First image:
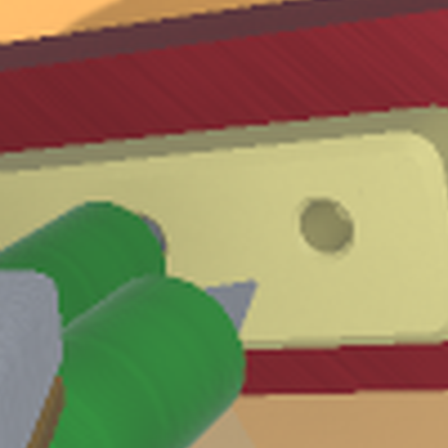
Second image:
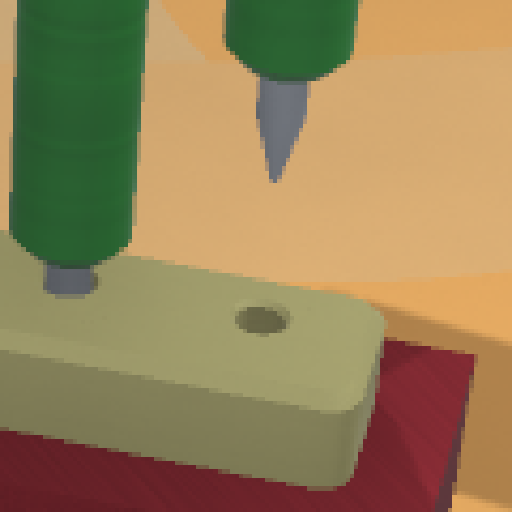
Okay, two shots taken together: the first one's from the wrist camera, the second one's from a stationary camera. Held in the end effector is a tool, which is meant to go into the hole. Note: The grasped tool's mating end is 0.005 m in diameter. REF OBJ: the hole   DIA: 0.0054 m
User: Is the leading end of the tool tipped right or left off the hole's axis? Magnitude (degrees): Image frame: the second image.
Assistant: 0°
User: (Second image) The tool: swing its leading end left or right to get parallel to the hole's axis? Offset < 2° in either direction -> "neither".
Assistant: neither
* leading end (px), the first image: [253, 284]
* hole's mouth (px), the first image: [322, 229]
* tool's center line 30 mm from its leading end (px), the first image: [75, 429]
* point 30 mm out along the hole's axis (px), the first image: [177, 348]
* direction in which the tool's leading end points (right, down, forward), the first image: [0.40, -0.33, 0.86]
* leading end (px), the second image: [274, 182]
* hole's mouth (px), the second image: [260, 316]
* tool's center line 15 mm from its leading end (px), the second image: [288, 45]
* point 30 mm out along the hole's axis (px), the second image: [287, 51]
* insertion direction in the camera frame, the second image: [-0.09, 0.70, 0.71]
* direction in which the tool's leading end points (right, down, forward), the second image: [-0.09, 0.70, 0.71]
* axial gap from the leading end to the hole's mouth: 15.6 mm
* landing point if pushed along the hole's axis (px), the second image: [260, 315]
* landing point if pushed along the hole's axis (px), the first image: [321, 228]
